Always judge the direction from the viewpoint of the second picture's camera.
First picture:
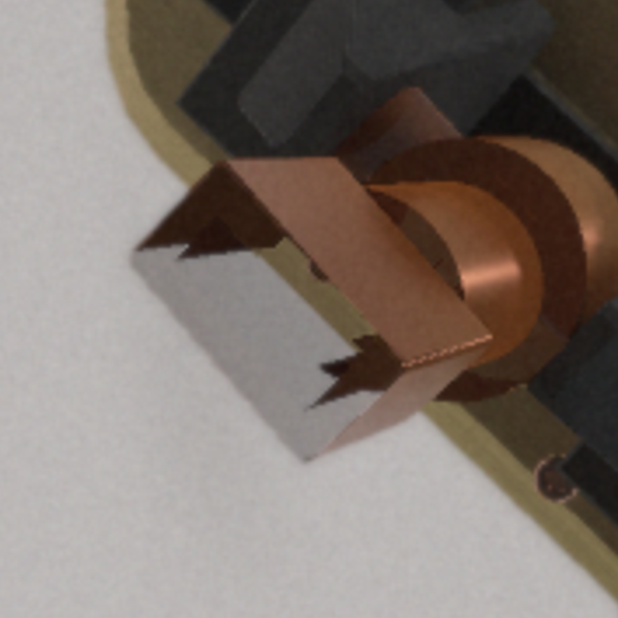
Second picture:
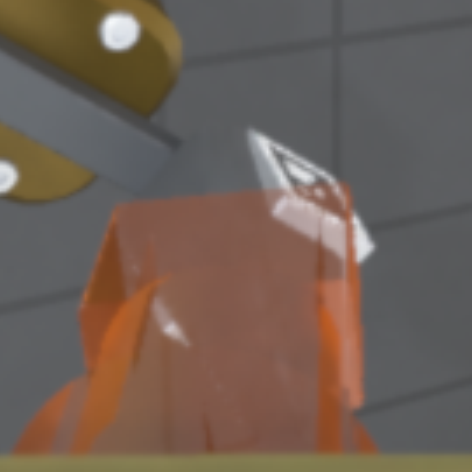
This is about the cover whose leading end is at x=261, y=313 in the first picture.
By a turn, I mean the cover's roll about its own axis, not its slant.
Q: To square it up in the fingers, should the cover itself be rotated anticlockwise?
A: No
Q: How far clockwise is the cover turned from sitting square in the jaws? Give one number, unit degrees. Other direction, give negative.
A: -5
